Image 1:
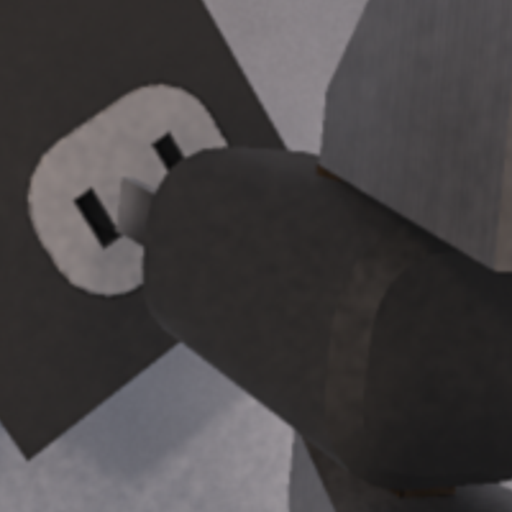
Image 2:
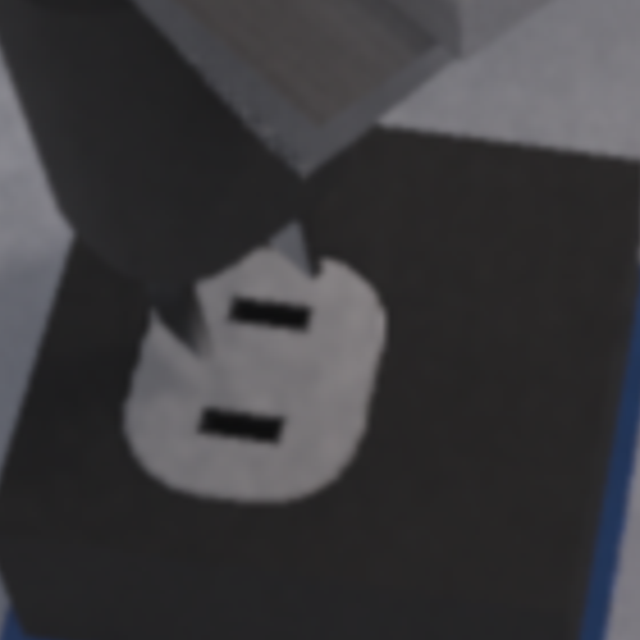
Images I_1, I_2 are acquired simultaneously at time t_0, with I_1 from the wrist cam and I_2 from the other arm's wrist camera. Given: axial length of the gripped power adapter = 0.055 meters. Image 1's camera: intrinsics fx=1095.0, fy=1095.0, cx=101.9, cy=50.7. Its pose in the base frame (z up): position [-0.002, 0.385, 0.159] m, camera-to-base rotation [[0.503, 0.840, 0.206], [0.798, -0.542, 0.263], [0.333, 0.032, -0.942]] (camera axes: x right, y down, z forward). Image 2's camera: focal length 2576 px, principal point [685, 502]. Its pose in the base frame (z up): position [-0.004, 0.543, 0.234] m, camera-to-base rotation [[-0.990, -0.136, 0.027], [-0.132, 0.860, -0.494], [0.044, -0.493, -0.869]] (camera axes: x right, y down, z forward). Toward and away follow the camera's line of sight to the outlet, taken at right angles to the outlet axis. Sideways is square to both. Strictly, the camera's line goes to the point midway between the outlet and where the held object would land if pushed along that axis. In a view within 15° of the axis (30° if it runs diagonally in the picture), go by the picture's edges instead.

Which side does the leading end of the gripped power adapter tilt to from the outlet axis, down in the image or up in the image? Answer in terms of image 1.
Up
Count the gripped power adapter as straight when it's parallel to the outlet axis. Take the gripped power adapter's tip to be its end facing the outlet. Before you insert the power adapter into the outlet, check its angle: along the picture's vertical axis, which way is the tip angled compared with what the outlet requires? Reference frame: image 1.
Up
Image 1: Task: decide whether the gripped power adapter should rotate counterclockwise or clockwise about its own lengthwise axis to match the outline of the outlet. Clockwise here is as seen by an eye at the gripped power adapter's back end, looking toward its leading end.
Counterclockwise
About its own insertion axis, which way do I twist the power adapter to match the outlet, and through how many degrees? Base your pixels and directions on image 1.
Counterclockwise, through 37.8 degrees.
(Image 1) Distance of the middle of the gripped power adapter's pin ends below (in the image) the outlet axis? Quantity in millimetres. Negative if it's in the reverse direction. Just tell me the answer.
0.0
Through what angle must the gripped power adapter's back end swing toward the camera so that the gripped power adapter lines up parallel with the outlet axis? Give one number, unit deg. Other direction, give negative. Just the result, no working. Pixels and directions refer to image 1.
2.4
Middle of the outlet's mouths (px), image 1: [136, 190]
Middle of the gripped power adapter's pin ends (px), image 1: [172, 204]
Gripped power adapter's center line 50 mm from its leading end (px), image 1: [440, 340]
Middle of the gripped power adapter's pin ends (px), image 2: [242, 299]
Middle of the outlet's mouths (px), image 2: [255, 369]
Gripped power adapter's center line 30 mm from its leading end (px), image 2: [184, 87]
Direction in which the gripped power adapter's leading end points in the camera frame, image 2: [0.01, 0.50, 0.86]
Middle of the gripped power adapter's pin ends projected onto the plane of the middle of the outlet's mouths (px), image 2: [255, 368]
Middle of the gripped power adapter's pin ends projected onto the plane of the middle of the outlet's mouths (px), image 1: [136, 190]
